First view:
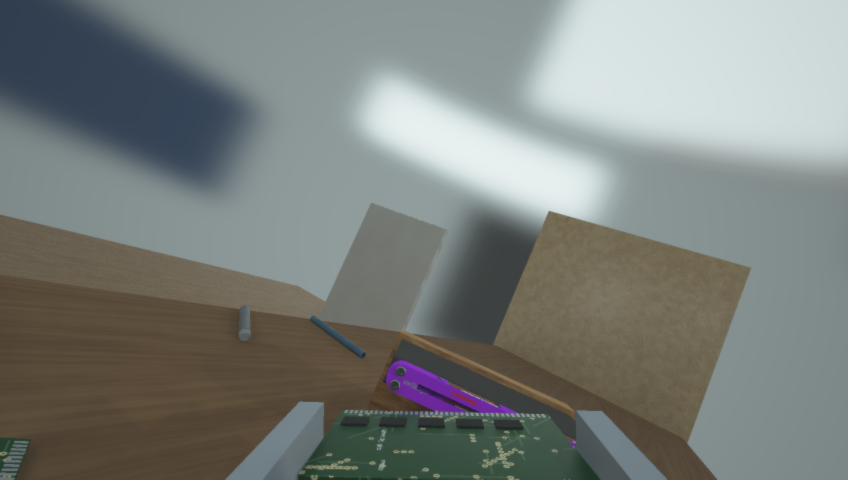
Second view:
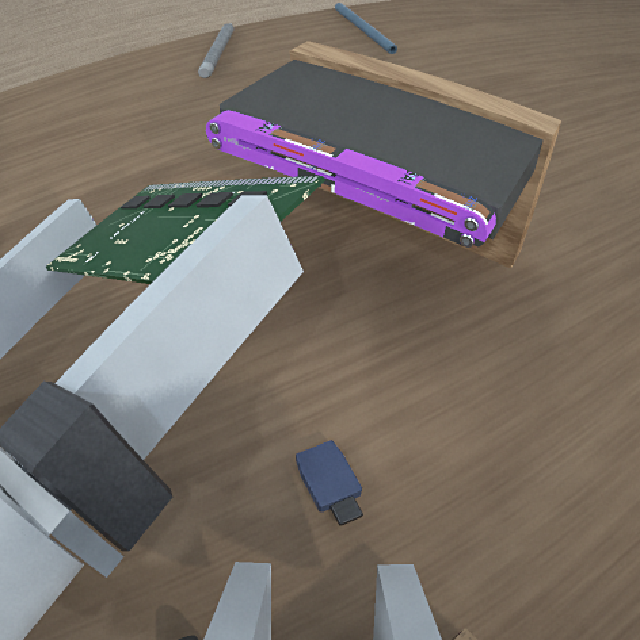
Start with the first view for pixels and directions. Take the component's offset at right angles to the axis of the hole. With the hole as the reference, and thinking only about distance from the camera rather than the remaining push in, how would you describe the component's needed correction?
Further from the camera
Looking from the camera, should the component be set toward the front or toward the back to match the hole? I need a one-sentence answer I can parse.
It should be set toward the back.
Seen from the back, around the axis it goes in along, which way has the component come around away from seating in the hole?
Counterclockwise
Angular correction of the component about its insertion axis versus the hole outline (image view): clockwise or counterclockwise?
clockwise
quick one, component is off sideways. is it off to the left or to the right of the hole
to the left
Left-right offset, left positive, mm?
22 mm
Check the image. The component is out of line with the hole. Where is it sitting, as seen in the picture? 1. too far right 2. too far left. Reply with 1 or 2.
2
